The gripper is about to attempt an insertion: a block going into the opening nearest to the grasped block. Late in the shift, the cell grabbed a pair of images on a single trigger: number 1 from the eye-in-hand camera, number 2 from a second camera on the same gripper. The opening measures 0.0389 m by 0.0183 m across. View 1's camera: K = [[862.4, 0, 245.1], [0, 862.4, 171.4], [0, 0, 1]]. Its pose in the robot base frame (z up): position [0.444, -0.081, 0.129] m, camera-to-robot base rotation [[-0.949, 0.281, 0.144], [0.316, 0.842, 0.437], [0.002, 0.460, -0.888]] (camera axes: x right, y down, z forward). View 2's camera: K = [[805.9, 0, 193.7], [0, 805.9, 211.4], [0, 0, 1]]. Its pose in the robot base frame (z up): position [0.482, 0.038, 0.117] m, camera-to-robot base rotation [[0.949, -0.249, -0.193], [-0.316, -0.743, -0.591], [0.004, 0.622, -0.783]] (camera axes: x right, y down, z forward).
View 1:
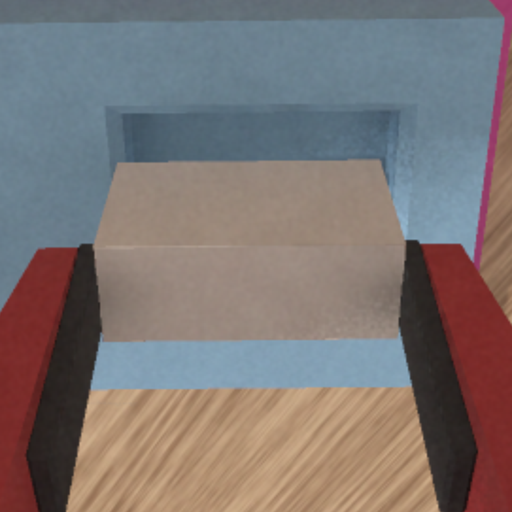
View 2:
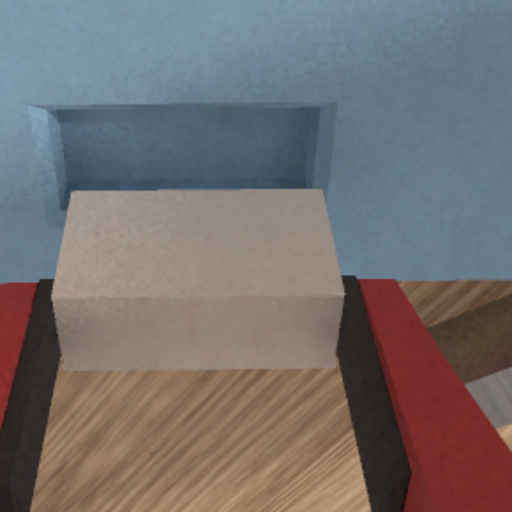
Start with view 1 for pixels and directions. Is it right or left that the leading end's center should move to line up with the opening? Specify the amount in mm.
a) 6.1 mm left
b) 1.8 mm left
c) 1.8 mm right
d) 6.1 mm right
c
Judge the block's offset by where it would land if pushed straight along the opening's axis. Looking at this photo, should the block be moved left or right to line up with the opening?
It should be moved right.
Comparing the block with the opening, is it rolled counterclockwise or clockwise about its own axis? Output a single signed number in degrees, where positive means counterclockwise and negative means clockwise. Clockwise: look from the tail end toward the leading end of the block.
0
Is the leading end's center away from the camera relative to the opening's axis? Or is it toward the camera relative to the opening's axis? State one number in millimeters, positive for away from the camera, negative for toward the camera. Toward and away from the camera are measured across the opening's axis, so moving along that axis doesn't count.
-1.8
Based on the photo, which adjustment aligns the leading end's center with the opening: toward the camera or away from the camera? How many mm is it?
Away, 1.8 mm
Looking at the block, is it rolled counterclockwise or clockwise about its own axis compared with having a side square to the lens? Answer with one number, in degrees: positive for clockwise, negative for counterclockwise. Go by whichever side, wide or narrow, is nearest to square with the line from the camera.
0
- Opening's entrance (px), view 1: (261, 176)
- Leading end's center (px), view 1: (249, 204)
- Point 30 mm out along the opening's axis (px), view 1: (266, 301)
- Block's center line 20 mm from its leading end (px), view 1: (250, 294)
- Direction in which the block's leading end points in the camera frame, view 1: [0.00, -0.46, 0.89]
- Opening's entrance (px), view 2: (184, 169)
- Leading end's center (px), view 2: (197, 226)
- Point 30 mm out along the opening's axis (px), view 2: (182, 316)
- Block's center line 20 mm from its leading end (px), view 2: (198, 333)
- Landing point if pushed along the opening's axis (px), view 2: (196, 178)
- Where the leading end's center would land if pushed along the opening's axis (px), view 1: (248, 165)
